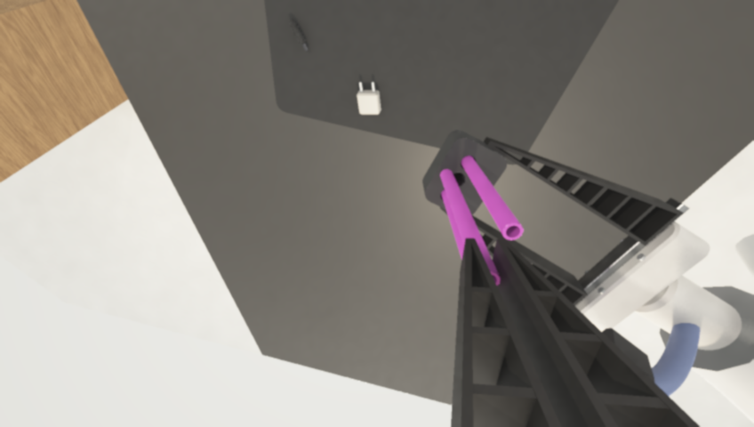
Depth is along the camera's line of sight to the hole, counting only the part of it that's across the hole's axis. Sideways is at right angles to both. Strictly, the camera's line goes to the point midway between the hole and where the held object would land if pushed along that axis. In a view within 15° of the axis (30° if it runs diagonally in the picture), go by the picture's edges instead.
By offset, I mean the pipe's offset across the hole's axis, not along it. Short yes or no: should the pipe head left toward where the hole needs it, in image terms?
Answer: No
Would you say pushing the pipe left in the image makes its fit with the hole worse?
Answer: Yes
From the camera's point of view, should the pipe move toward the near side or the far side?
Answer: Toward the far side.
